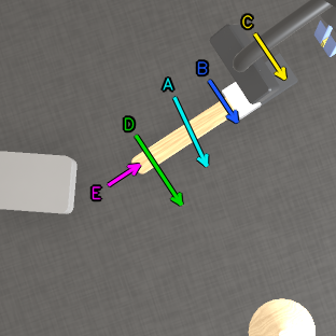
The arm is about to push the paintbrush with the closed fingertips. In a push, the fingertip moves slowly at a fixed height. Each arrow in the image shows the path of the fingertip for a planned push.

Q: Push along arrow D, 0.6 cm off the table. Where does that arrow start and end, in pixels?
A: From (136, 136) to (180, 203)

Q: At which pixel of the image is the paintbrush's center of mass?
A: (223, 110)

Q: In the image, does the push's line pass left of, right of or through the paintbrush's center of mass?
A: Left of it

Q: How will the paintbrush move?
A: It slides, and turns counterclockwise by about 35° (seen from above).
